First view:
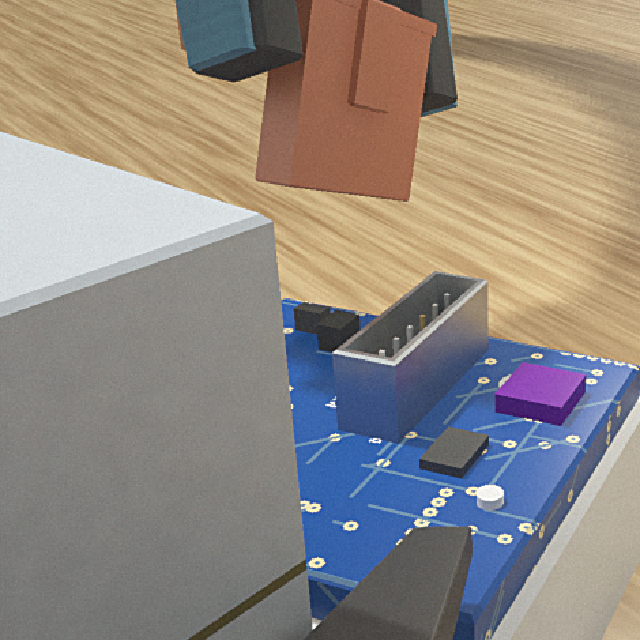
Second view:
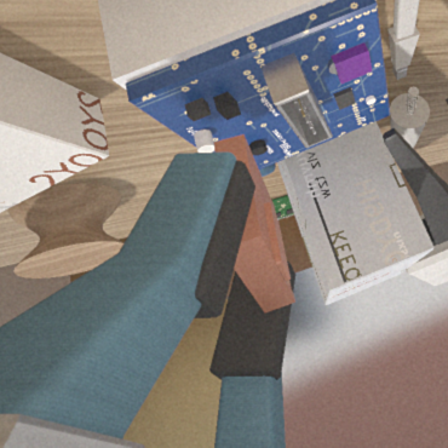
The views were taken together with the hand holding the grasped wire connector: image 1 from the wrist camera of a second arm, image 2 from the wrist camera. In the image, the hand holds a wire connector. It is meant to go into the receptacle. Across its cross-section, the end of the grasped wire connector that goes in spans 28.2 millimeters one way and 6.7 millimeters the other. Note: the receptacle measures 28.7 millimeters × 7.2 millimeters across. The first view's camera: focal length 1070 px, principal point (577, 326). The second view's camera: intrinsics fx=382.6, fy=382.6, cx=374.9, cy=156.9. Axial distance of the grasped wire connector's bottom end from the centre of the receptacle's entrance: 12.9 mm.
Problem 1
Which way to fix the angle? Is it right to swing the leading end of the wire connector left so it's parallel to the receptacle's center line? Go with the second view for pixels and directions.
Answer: yes
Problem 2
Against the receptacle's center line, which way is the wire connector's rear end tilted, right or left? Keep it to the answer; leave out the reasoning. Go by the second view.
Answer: left
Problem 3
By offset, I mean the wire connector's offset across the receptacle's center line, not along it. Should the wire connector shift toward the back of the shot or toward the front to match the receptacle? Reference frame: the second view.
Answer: Toward the back
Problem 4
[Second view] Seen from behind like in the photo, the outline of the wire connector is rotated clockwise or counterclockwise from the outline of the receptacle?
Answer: clockwise
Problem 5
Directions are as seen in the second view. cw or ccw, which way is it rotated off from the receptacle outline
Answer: cw
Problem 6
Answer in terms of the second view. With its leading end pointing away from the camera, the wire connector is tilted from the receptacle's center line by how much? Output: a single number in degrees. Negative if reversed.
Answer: 20
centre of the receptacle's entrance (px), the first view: (415, 312)
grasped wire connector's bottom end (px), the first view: (336, 192)
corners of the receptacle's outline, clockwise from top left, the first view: (344, 348), (437, 273), (478, 280), (391, 357)
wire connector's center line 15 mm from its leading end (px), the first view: (349, 95)
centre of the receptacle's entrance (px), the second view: (307, 123)
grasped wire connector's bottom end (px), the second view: (247, 176)
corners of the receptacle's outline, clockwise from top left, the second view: (280, 105), (306, 94), (329, 137), (308, 146)
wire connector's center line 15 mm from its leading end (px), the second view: (254, 224)
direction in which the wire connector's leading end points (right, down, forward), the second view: [-0.33, -0.68, 0.65]
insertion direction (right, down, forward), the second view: [-0.38, -0.86, 0.34]
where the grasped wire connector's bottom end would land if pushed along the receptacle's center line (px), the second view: (234, 134)
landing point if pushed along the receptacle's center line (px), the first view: (342, 268)
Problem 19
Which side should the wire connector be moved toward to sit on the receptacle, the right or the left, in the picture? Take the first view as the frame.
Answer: right
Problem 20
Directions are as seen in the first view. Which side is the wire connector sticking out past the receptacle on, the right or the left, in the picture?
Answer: left
